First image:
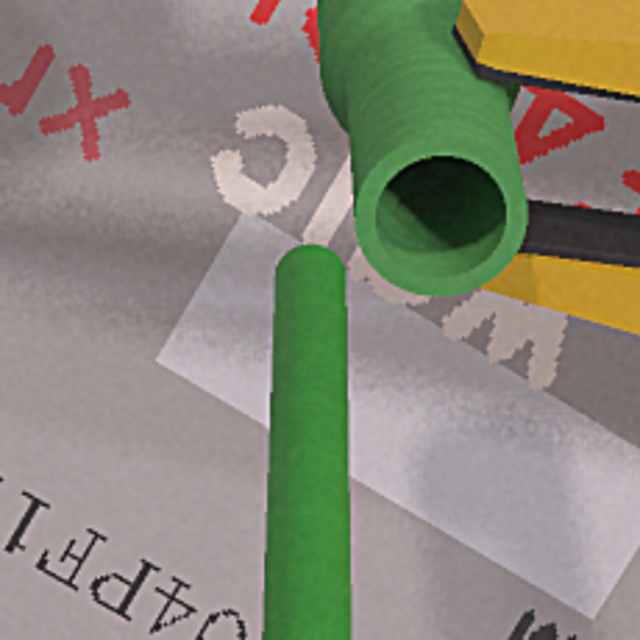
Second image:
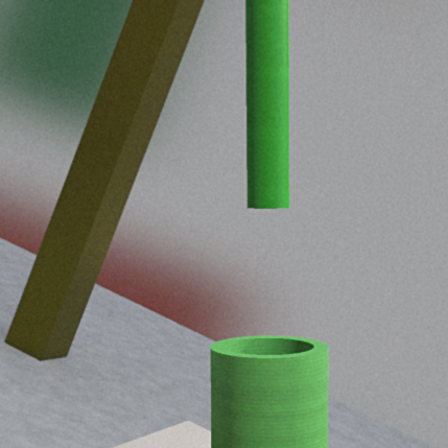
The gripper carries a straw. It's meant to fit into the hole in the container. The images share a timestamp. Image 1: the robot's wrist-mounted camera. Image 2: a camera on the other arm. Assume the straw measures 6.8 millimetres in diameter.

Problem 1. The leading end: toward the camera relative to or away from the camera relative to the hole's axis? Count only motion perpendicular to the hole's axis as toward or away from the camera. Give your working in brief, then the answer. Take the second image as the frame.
The second image: leading end at (268, 207), hole at (269, 346)
The first image: leading end at (310, 277), hole at (441, 217)
Let g be the gap along the axis, d the offset away from the second image's camera, and s the offset to the right in the second image
s ≈ -0.2 mm
In the second image it looks 22.1 mm out along the axis: 0.98 g + 0.19 d = 22.1
In the first image it looks -12.9 mm across the axis (right is positive): -0.93 d + 0.37 s = -12.9
Solving: g = 19.9 mm, d = 13.8 mm
Answer: Away
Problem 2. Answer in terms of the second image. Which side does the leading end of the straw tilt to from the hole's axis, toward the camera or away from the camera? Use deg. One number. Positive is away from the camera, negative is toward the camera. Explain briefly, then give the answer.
If it were straight, the straw would be seen about 87° from end-on
It's seen about 88° from end-on
Its tail end leans 88 - 87 = 1° away from the camera, so its leading end points toward the camera
Answer: -1
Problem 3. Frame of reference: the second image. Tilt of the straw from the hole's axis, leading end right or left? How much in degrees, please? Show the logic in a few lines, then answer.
Leading end at (268, 207)
20 mm back along its center line: (267, 80)
If it were straight, that would be at (268, 80)
The difference has a component of 0.7 px left
At about 6.36 px/mm, that's 0.7 / 6.36 = 0.1 mm
Its tail end leans asin(0.1 / 20) = 0° that way
Answer: 0 degrees
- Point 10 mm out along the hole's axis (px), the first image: (446, 260)
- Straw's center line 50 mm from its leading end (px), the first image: (307, 553)
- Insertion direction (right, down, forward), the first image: [0.00, -0.58, 0.81]
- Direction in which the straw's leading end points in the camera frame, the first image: [0.01, -0.58, 0.81]
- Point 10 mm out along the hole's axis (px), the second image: (269, 279)
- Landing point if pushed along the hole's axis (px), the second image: (268, 330)
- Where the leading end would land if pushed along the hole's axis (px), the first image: (308, 191)
